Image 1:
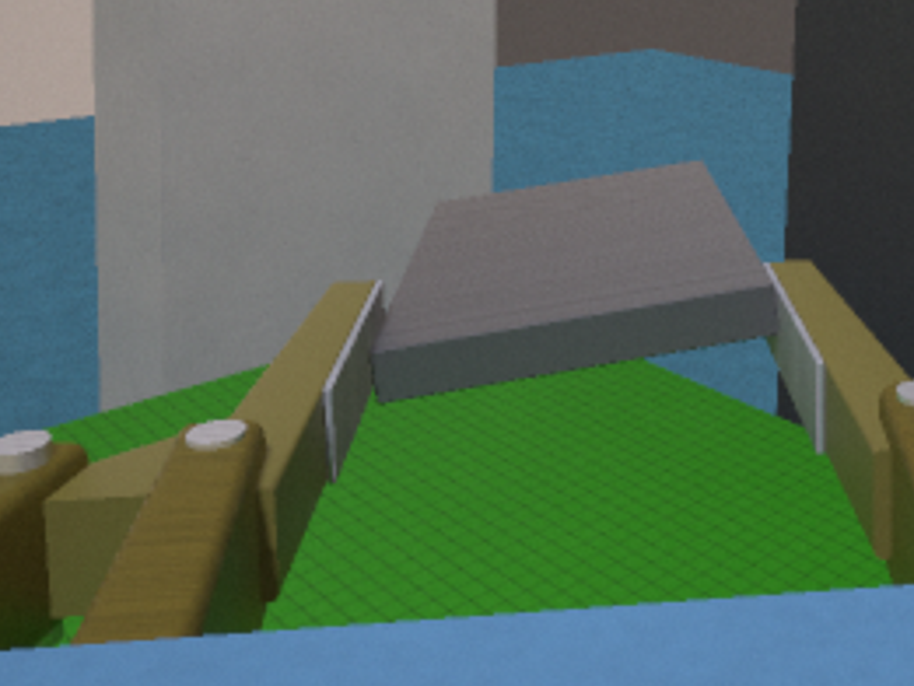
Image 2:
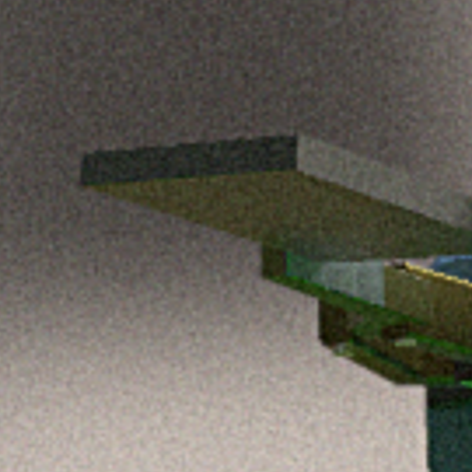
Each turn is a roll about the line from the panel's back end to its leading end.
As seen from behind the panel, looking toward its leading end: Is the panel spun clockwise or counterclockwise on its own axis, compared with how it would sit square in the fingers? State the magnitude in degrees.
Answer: Counterclockwise, 7 degrees

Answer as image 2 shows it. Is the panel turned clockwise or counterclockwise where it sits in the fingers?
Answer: Clockwise

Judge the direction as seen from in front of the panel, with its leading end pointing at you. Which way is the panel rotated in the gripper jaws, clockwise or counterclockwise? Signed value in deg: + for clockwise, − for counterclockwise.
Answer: 7

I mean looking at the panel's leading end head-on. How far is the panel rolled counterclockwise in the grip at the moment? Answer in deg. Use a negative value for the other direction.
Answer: -7
